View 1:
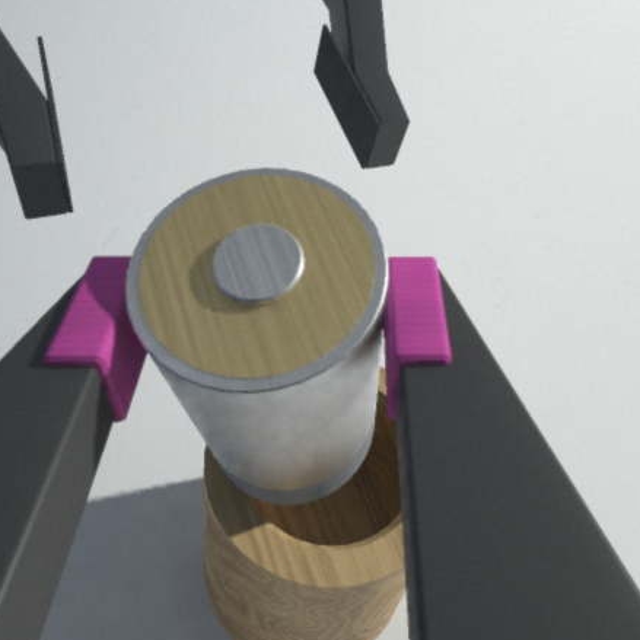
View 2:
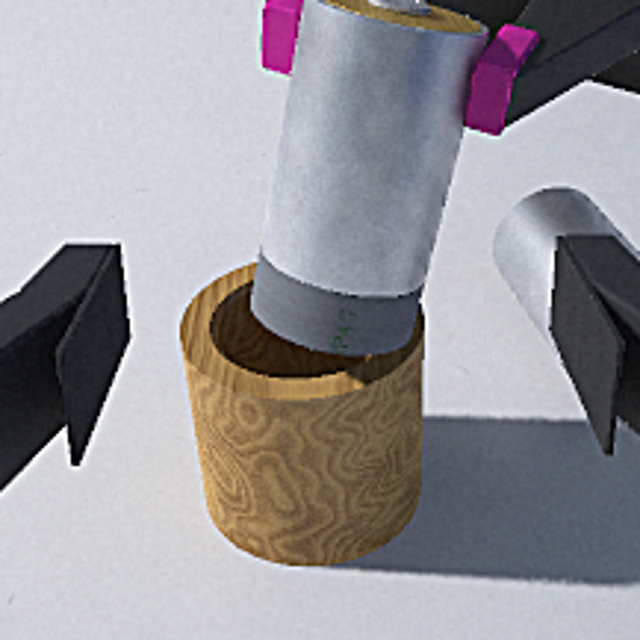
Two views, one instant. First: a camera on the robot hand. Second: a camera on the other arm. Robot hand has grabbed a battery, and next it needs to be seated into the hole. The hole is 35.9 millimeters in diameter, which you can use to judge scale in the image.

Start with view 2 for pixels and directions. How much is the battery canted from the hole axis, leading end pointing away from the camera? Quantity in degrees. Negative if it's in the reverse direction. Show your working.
If it were straight, the battery would be seen about 54° from end-on
It's seen about 65° from end-on
Its rear end leans 65 - 54 = 11° farther from the camera, so its leading end points closer to the camera
=> -11

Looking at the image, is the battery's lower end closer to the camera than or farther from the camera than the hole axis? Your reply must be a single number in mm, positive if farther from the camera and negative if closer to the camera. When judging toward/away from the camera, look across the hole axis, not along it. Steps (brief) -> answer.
View 2: leading end at x=331, y=317, hole at x=302, y=320
View 1: leading end at x=294, y=419, hole at x=331, y=453
Let g be the gap along the axis, d the offset away from view 2's camera, and s the offset to the right in view 2
s ≈ 6.0 mm
In view 2 it looks 0.3 mm out along the axis: 0.81 g + 0.59 d - 0.01 s = 0.3
In view 1 it looks 4.6 mm out along the axis: 0.51 g - 0.69 d - 0.52 s = 4.6
Solving: g = 5.6 mm, d = -7.1 mm
=> -7.1

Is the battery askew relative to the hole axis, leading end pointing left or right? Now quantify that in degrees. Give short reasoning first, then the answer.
Leading end at x=331, y=317
50 mm back along its center line: x=384, y=70
If it were straight, that would be at x=319, y=81
The difference has a component of 67.7 px right
At about 5.67 px/mm, that's 67.7 / 5.67 = 11.9 mm
Its rear end leans asin(11.9 / 50) = 14° that way, so its leading end points left
=> Left, 14°
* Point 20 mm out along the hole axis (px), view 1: x=344, y=397
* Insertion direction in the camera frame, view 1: [-0.17, 0.76, 0.63]
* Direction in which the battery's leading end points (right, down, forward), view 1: [-0.03, 0.58, 0.81]
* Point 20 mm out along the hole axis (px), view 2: x=296, y=238
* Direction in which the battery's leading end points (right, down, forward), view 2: [-0.20, 0.88, 0.44]
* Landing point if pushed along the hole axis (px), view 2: x=332, y=339
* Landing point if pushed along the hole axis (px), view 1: x=291, y=433

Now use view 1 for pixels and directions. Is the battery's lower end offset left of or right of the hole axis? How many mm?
Left, 8.9 mm

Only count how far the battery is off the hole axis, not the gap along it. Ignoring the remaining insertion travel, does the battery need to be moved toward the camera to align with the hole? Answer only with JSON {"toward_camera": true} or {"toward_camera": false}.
{"toward_camera": true}

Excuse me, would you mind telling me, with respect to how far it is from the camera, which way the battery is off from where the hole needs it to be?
Too far from the camera
